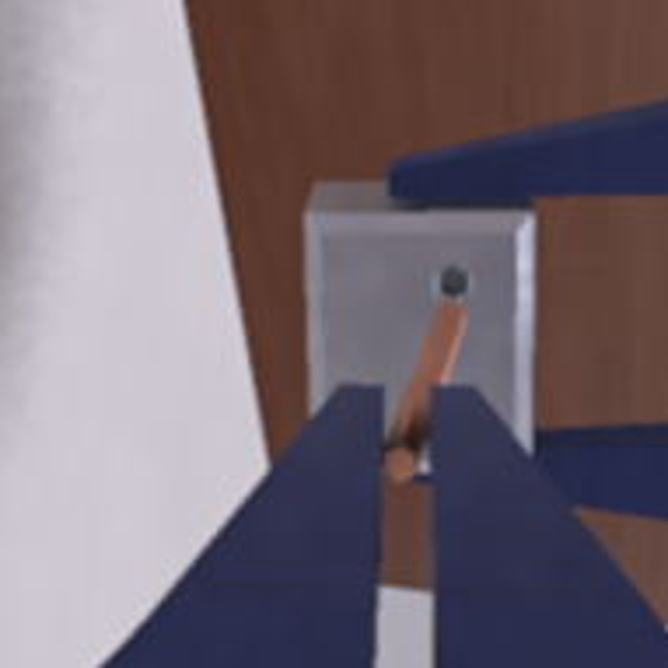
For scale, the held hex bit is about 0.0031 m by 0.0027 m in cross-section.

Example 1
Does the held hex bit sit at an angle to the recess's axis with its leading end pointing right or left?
Right
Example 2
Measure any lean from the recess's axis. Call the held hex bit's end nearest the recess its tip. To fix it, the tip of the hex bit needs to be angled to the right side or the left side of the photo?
It needs to be angled to the left side.
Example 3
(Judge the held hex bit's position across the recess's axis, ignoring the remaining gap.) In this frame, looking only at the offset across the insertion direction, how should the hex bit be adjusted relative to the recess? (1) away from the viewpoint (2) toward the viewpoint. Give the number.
1
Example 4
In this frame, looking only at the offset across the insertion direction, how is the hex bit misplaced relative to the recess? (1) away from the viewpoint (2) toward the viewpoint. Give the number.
2
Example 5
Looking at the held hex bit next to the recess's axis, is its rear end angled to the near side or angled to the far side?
Far side
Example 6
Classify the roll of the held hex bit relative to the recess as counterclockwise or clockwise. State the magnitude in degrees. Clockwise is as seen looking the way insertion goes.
Can't tell exactly from this view: probably between 11 deg clockwise and 19 deg counterclockwise. I'd look again from closer, or from another side.
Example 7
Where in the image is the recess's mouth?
[453, 284]
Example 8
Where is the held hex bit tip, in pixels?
[451, 314]
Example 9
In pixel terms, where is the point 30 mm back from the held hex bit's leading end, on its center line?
[407, 439]
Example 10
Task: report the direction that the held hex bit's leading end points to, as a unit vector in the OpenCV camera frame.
[0.15, -0.31, 0.94]
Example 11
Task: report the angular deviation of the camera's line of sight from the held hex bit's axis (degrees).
20 deg
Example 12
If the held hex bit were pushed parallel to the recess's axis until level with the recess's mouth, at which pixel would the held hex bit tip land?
[453, 243]
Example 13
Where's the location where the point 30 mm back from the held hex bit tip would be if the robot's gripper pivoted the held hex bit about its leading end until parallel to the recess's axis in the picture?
[448, 427]
